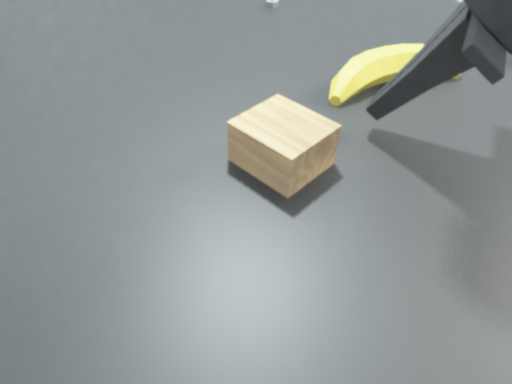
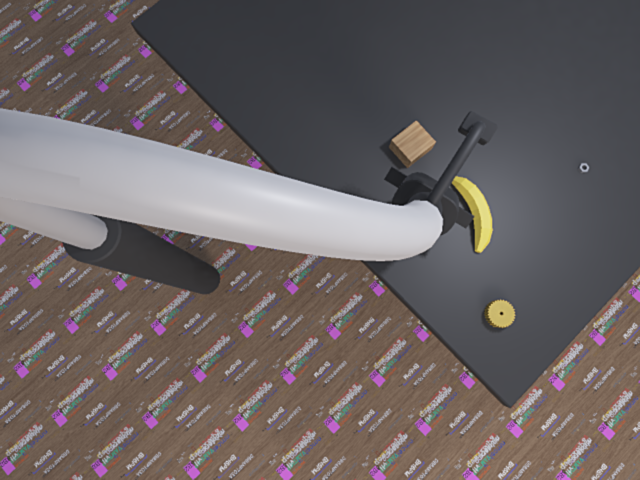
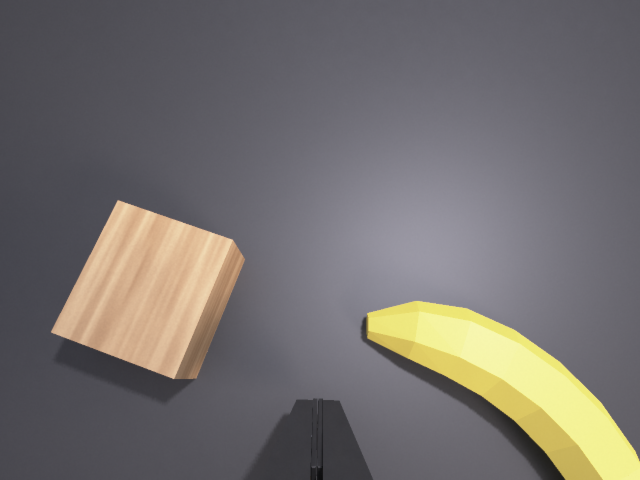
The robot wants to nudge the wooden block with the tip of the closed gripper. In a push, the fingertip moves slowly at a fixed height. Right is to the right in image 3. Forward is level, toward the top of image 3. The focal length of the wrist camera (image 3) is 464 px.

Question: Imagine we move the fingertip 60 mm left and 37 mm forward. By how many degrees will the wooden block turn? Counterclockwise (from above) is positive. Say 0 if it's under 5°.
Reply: -20

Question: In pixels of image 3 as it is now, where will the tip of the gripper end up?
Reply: (158, 306)

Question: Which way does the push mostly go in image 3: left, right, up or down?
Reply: left
